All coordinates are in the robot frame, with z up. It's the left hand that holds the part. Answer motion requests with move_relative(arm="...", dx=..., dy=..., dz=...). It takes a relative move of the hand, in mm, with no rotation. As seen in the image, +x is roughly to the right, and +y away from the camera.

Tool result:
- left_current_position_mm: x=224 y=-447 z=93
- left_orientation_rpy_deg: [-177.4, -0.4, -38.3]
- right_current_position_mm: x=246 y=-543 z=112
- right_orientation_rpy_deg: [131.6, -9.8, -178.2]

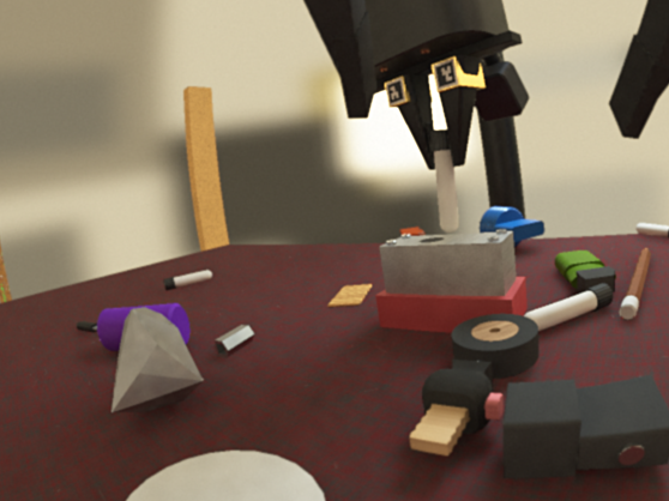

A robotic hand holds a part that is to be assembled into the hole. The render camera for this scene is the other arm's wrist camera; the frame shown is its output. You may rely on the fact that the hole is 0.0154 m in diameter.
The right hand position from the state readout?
x=246 y=-543 z=112
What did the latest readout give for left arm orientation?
[-177.4, -0.4, -38.3]
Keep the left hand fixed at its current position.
move_relative(arm="left", dx=0, dy=0, dz=0)
